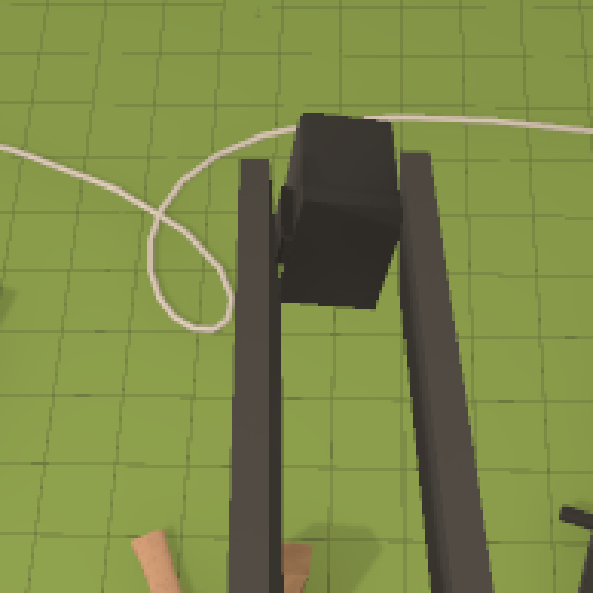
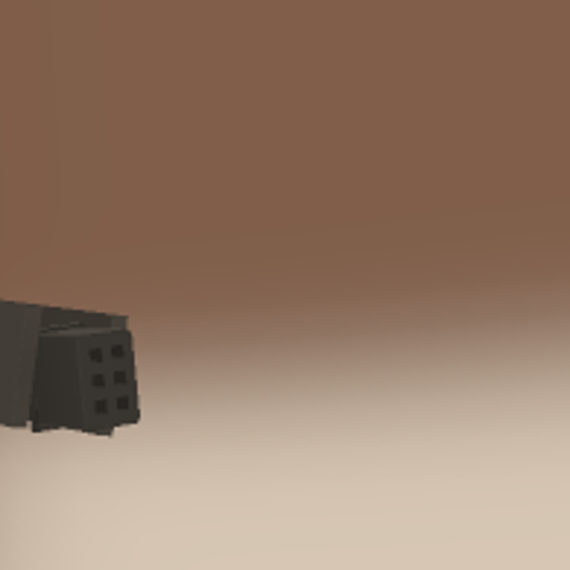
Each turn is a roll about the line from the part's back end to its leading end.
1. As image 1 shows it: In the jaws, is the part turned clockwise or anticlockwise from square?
Clockwise
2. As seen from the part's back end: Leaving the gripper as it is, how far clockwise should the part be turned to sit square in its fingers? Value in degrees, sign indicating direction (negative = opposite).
-12.1
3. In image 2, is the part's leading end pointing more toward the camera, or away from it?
Toward
